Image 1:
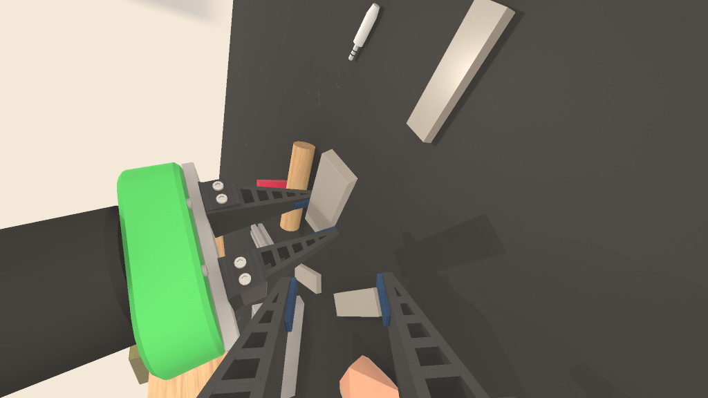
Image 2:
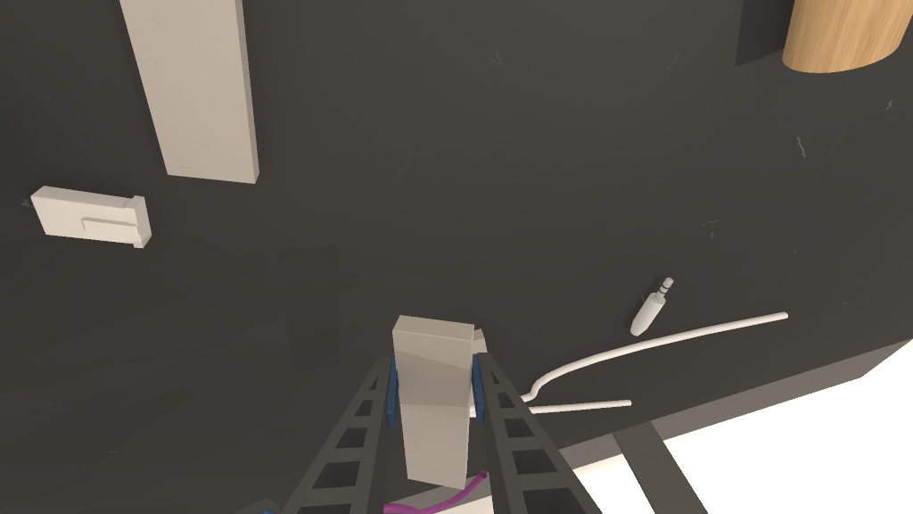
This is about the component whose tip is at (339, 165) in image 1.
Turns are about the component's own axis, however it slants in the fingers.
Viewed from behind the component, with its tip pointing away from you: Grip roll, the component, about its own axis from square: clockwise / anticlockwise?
clockwise
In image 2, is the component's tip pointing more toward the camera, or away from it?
away
